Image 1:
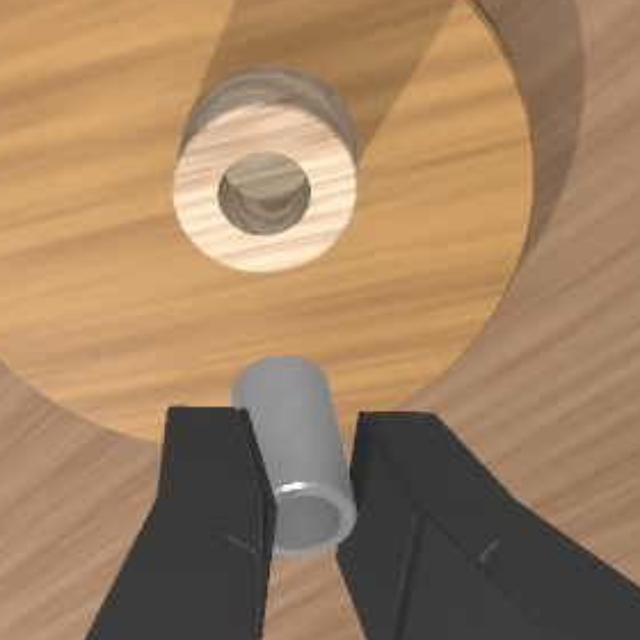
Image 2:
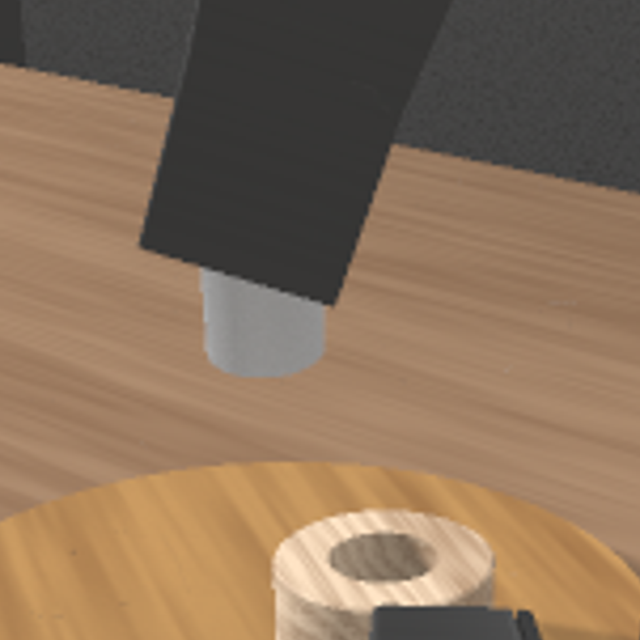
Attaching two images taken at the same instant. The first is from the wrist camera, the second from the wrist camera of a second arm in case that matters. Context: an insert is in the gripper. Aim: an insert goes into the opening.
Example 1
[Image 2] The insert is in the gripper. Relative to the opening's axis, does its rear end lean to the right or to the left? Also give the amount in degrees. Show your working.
Tip at (265, 348)
10 mm back along its center line: (261, 267)
If it were straight, that would be at (262, 262)
The difference has a component of 0.6 px to the left
At about 9.03 px/mm, that's 0.6 / 9.03 = 0.1 mm
Its rear end leans asin(0.1 / 10) = 1° that way, so its tip points to the right
So: 1° left
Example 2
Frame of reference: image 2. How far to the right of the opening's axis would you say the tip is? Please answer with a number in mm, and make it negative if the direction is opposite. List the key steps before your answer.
Tip at (265, 348), opening at (383, 557)
Gap along the axis ≈ 29.0 mm
Pushed straight in, it lands at (274, 575)
Its miss has a component of 109.8 px to the left
Scale that way ≈ 8.13 px/mm
Offset = 109.8 / 8.13 = 13.5 mm
So: -13.5
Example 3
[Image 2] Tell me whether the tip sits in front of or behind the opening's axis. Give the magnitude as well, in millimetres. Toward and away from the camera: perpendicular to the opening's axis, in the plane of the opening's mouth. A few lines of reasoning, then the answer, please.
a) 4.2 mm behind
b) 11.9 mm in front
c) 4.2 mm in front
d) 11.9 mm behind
Image 2: tip at (265, 348), opening at (383, 557)
Image 1: tip at (279, 393), opening at (263, 195)
Let g be the gap along the axis, d the offset away from image 2's camera, and s the offset to the right in image 2
s ≈ -13.5 mm
In image 2 it looks 23.8 mm out along the axis: 0.89 g + 0.45 d + 0.01 s = 23.8
In image 1 it looks 4.3 mm across the axis (right is positive): -1.0 d - 0.01 s = 4.3
Solving: g = 29.0 mm, d = -4.2 mm
So: c
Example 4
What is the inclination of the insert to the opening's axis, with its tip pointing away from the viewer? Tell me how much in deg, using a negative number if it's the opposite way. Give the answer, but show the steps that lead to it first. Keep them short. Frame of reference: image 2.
Tip at (265, 348)
10 mm back along its center line: (261, 267)
If it were straight, that would be at (262, 262)
The difference has a component of 4.1 px toward the viewer
At about 2.92 px/mm, that's 4.1 / 2.92 = 1.4 mm
Its rear end leans asin(1.4 / 10) = 8° that way, so its tip points away from the viewer
So: 8
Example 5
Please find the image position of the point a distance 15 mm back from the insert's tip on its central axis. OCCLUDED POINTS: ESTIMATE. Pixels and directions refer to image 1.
(292, 471)
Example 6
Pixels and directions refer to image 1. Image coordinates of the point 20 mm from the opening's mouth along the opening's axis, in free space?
(257, 270)
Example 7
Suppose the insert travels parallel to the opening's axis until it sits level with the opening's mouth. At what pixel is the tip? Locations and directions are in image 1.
(284, 273)
